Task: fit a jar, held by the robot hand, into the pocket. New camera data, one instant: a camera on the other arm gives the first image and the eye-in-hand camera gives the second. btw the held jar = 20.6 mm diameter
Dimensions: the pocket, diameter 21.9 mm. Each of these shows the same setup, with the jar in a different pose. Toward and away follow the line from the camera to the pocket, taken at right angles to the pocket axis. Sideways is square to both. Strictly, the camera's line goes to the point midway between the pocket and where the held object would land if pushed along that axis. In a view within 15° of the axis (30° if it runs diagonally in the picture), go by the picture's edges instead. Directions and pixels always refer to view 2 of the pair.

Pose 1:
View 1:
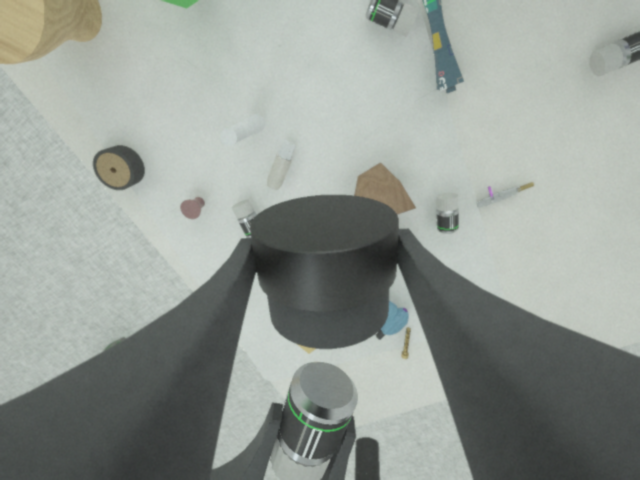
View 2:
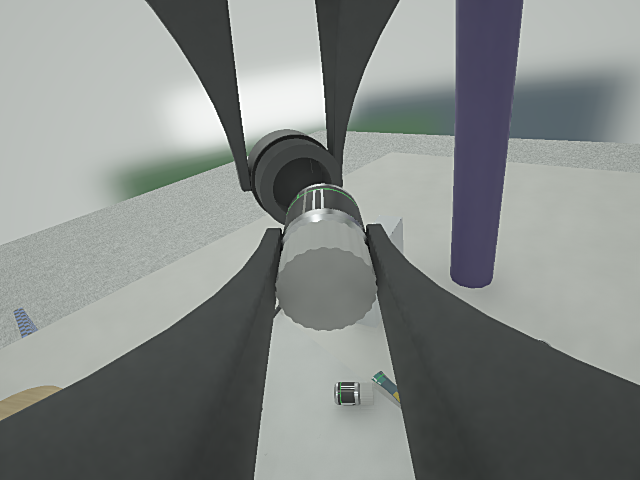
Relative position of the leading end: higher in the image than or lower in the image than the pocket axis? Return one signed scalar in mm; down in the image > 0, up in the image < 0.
0
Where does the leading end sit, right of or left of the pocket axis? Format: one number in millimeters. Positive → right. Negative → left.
-2
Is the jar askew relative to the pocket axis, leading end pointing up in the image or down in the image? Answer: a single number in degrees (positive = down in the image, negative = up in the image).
-1.0
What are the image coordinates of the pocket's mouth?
(303, 188)

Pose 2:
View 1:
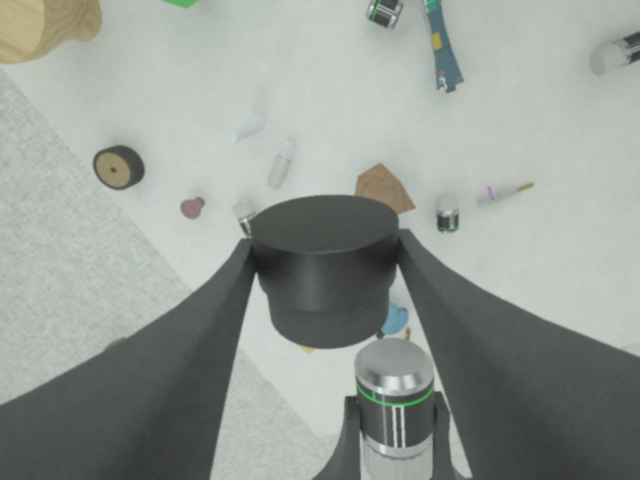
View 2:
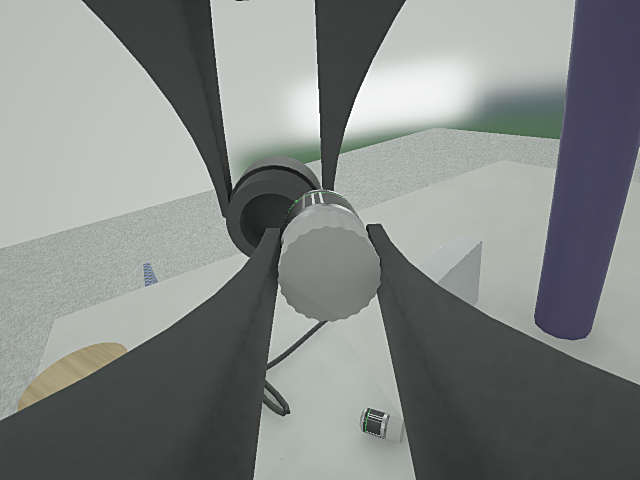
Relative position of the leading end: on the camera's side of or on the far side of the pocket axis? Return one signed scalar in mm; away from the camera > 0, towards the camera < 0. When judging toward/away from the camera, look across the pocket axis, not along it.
-9
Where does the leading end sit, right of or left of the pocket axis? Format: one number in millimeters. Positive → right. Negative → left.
+15
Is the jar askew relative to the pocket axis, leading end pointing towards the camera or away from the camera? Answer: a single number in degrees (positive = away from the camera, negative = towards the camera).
+9.2
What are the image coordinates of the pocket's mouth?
(272, 224)

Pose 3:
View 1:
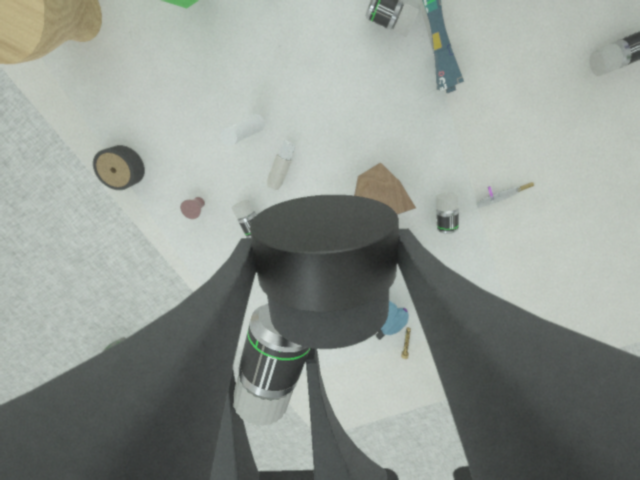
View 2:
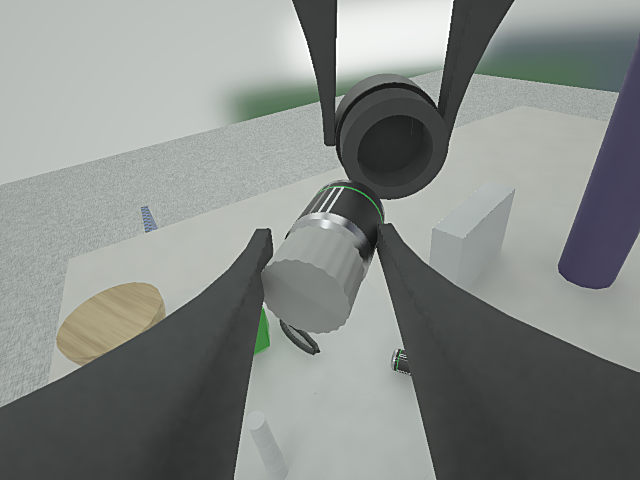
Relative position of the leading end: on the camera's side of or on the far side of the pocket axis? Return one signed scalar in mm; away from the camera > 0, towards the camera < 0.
+7
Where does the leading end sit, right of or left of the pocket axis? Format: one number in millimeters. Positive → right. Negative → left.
-17
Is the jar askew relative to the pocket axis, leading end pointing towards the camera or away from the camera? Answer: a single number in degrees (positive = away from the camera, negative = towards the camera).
+7.6
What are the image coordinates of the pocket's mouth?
(394, 153)
